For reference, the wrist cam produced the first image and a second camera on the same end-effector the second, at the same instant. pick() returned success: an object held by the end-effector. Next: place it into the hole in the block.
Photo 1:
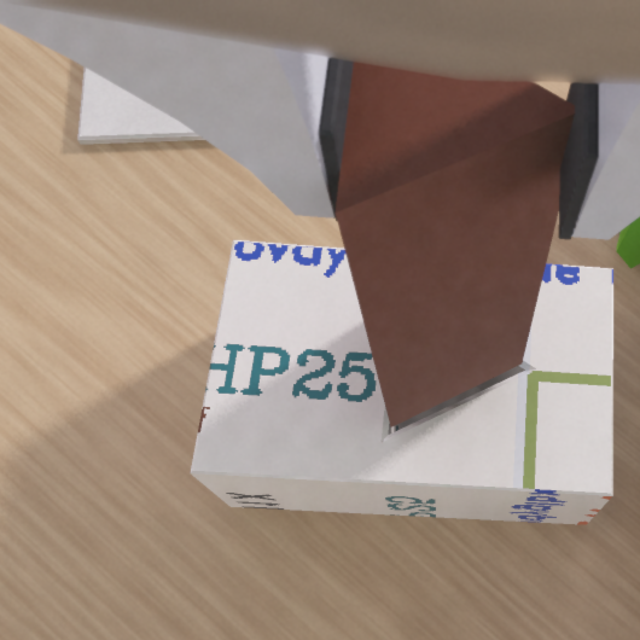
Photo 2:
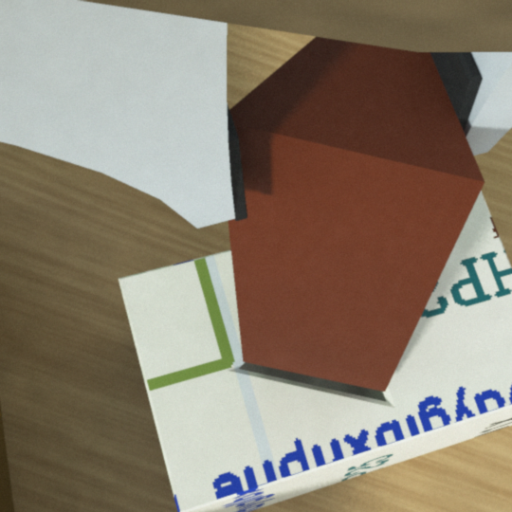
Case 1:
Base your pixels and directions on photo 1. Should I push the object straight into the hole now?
Yes. It's lined up and straight, so guide it straight in.
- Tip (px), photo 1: (439, 359)
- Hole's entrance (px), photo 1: (439, 362)
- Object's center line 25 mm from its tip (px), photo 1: (436, 302)
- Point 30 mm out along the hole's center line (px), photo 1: (438, 289)
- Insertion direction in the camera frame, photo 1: [-0.10, 0.37, 0.92]
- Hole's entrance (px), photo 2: (322, 342)
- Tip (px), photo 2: (323, 338)
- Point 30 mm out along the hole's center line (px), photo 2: (334, 281)
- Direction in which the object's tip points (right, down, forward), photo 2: [-0.15, 0.36, 0.92]
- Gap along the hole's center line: 2.3 mm
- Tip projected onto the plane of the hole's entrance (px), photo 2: (322, 341)
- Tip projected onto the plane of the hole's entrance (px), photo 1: (439, 363)
